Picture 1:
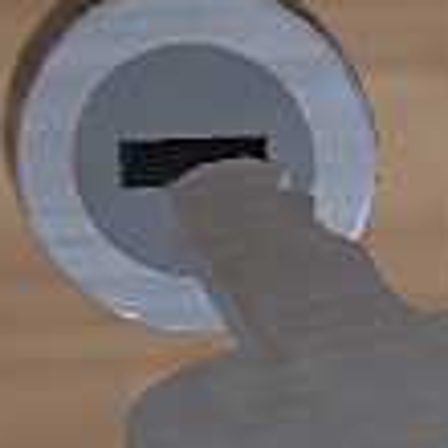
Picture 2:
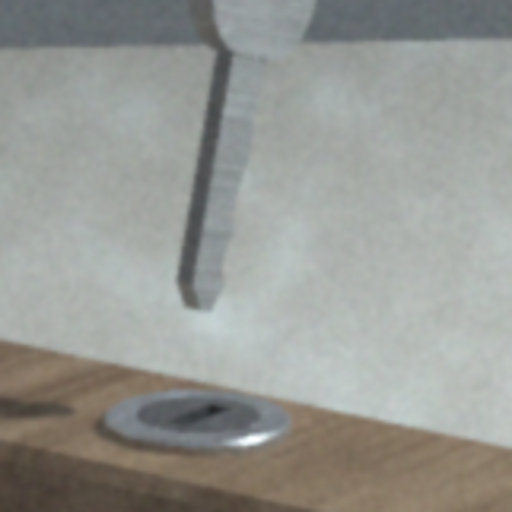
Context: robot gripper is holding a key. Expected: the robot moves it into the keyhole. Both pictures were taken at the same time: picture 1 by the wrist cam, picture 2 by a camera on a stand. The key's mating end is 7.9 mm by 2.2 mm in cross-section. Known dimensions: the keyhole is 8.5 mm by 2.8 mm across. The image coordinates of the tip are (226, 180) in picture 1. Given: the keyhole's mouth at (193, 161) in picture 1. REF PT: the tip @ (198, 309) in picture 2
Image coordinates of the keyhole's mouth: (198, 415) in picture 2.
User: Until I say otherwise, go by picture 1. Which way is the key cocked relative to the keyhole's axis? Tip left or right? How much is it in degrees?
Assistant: Left, 14.3°
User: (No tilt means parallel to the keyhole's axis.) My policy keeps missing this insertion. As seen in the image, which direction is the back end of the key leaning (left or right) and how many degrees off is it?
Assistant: Right, 14.3 degrees
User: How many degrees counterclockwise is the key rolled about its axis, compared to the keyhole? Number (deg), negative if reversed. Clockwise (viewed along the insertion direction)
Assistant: 3.2
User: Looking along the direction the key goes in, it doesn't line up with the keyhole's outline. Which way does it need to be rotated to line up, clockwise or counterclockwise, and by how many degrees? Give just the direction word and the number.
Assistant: clockwise 3.2
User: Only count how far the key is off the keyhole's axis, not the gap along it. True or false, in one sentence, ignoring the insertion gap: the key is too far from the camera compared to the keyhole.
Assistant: False, it is not too far from the camera.
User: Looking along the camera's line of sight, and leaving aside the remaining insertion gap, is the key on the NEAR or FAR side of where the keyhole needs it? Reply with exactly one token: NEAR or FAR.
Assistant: NEAR
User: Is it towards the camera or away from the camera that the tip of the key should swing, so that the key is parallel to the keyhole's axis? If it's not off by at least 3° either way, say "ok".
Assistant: Towards
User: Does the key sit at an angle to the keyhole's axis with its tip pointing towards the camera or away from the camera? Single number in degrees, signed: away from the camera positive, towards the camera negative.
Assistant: 4.1
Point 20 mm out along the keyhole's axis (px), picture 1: (164, 274)
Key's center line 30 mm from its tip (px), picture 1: (358, 366)
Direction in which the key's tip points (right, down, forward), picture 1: [-0.25, -0.34, 0.91]
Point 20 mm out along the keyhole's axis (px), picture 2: (201, 243)
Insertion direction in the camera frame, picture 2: [-0.04, 0.98, 0.21]
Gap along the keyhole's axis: 11.4 mm
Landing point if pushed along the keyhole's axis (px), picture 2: (196, 406)
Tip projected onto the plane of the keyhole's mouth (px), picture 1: (239, 121)
